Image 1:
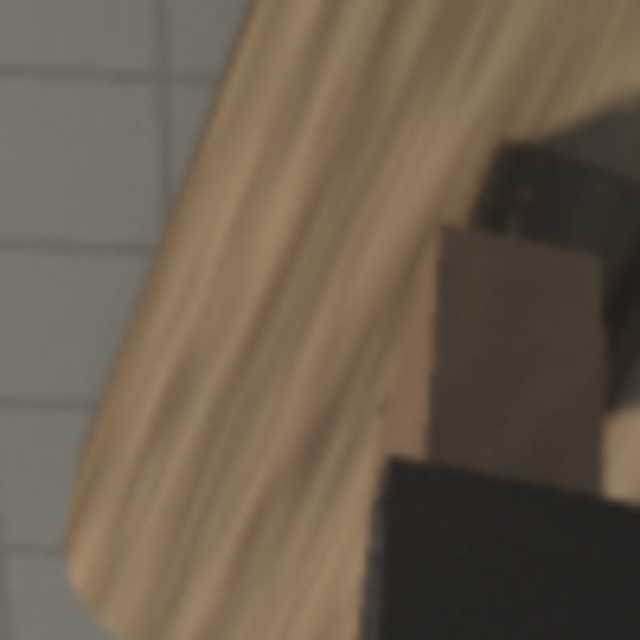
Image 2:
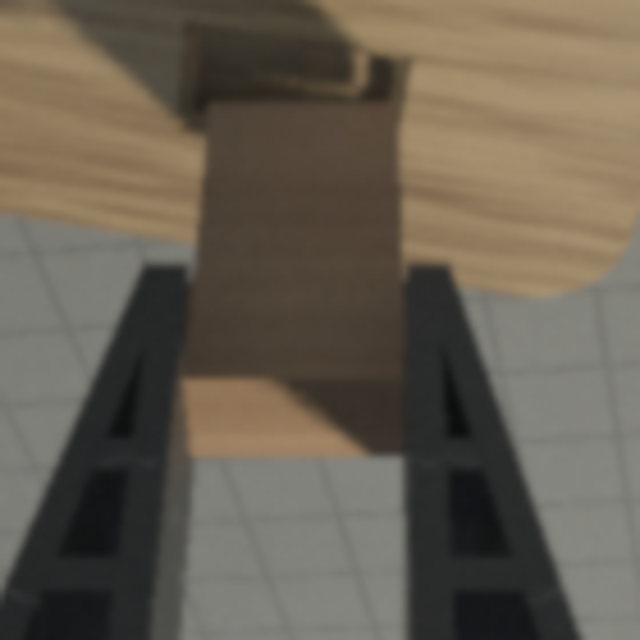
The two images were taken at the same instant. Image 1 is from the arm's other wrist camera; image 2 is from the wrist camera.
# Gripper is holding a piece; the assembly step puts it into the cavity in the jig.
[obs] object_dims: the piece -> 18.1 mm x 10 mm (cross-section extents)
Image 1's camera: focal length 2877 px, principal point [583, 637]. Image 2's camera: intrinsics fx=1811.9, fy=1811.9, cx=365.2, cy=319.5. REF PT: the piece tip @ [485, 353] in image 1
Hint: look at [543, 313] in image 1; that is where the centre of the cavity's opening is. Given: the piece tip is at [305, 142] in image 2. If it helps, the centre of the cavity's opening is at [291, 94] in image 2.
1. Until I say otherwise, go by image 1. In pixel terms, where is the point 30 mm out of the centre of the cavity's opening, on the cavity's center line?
[550, 627]

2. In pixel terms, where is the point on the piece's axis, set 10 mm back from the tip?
[480, 463]

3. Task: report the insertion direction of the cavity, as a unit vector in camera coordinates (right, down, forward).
[-0.02, -0.65, 0.76]

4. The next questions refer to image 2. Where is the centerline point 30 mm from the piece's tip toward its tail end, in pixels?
[297, 369]

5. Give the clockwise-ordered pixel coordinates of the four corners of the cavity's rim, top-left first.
[198, 34], [396, 66], [380, 152], [191, 121]

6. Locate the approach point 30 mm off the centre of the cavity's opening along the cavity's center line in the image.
[248, 314]

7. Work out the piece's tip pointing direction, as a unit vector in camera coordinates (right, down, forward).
[0.00, -0.72, 0.70]

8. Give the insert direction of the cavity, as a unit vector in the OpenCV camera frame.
[0.09, -0.71, 0.69]

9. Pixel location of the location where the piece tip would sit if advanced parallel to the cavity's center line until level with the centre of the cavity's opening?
[309, 122]

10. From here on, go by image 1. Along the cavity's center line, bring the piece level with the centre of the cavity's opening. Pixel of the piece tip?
[485, 324]

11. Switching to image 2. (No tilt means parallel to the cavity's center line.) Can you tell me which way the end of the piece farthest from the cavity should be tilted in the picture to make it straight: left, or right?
Left

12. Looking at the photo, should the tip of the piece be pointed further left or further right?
It should be pointed further right.

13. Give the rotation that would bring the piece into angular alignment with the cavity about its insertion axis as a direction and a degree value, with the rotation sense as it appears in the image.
clockwise 7.5 deg

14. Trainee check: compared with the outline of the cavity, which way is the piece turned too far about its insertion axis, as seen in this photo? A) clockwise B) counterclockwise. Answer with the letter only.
B

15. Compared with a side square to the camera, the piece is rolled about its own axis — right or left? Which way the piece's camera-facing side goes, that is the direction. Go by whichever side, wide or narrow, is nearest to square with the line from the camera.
Left

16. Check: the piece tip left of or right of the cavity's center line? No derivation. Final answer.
Right

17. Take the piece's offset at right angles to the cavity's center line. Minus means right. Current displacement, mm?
-2.2 mm

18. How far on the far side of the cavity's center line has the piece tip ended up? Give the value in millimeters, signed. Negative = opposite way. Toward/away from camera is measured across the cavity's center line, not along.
+3.0

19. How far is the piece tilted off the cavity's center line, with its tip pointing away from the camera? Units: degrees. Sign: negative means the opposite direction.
+1.0
